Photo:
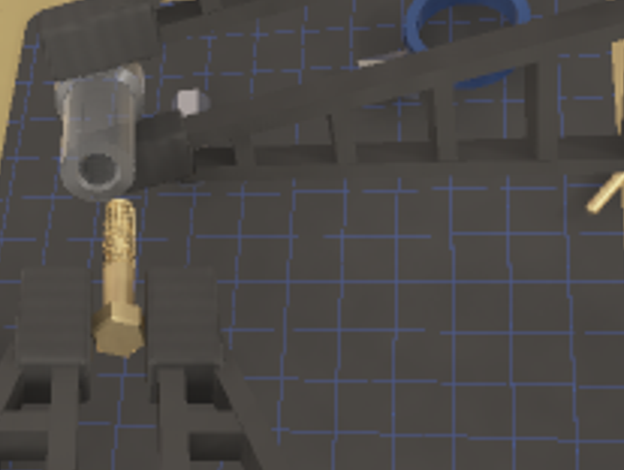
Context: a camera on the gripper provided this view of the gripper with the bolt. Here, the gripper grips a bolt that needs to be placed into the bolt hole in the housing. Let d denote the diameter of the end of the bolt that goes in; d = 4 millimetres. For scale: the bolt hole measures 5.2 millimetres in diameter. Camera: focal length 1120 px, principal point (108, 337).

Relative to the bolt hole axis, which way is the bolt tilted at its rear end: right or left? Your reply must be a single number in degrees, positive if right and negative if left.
0
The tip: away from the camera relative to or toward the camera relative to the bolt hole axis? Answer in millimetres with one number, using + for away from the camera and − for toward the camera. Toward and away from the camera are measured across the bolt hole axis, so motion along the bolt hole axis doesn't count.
2.4
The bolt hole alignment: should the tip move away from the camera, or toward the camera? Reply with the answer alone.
toward
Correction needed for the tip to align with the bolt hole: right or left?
left
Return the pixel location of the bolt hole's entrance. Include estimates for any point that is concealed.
(97, 172)
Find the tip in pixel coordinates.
(119, 209)
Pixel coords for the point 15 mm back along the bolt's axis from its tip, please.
(119, 283)
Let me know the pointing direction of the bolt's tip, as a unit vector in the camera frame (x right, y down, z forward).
[0.01, -0.70, 0.71]
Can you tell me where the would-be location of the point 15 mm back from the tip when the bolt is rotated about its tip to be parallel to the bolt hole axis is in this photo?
(118, 283)
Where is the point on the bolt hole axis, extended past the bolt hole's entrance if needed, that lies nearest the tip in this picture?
(96, 194)
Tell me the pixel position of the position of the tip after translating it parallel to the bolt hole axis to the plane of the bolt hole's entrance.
(119, 187)
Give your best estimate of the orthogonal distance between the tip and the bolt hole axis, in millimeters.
3.9
